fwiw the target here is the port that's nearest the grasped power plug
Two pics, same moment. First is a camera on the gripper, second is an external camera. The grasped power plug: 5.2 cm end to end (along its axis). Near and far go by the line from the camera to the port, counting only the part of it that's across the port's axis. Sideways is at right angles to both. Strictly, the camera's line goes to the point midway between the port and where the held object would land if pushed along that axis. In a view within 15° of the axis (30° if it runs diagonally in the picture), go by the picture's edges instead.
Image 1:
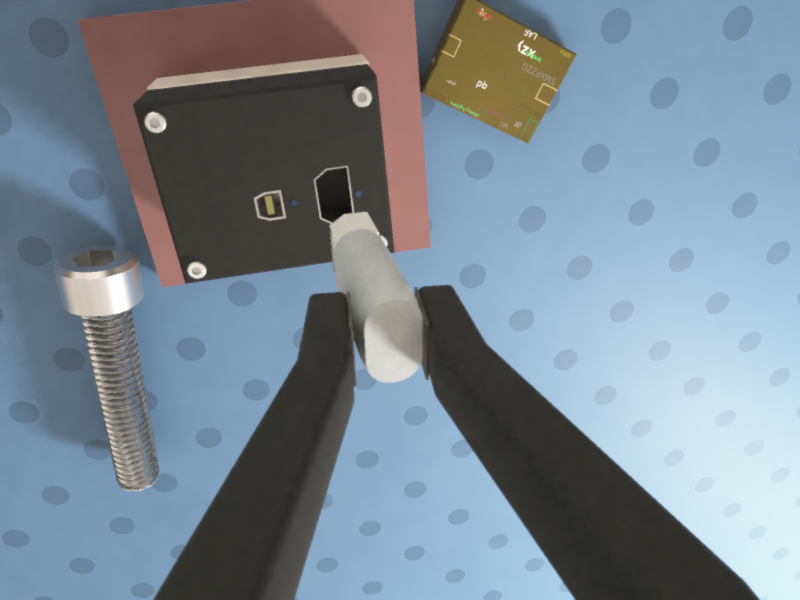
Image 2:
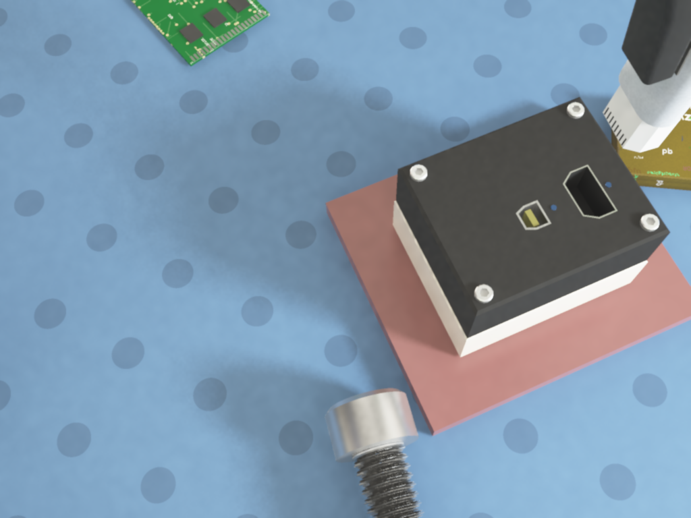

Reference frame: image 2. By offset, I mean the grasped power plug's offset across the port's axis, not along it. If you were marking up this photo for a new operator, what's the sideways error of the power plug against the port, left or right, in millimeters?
Right, 1 mm
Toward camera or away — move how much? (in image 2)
1 mm toward the camera.
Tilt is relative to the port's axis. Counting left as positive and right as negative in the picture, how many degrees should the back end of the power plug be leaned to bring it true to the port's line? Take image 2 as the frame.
4°
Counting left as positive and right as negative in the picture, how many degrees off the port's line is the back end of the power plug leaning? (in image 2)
-4°
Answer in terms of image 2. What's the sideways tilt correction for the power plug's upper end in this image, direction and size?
Left, 4°
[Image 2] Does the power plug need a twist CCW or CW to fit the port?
It needs a 4° twist CCW.
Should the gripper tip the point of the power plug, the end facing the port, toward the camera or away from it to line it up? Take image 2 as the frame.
Away from it
